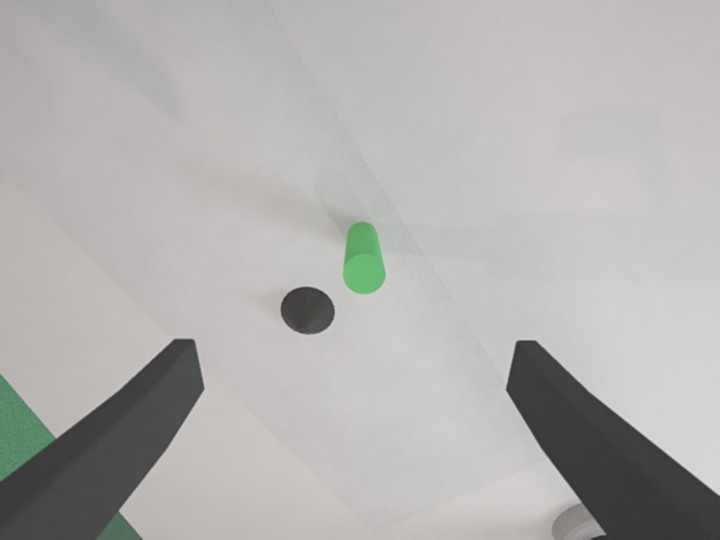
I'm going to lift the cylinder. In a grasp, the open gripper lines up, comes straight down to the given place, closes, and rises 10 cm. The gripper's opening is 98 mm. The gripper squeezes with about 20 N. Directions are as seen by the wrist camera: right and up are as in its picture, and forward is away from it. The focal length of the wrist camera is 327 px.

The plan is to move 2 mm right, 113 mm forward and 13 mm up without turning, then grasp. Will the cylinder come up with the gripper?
No

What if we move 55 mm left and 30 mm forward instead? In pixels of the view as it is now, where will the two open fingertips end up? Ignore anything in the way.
(100, 344) and (342, 345)

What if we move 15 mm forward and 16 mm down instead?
(220, 399) and (491, 399)

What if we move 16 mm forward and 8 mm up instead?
(221, 330) and (490, 331)

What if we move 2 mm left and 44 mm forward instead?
(243, 336) and (460, 338)

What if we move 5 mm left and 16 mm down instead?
(183, 416) and (493, 417)

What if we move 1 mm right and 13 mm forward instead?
(222, 354) and (497, 355)
